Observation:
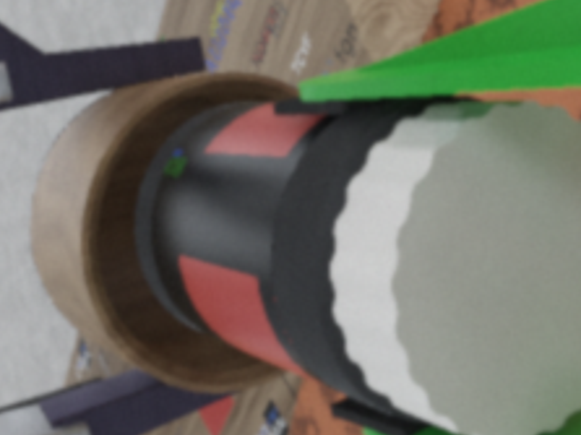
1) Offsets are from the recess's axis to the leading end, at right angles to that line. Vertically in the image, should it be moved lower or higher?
Lower
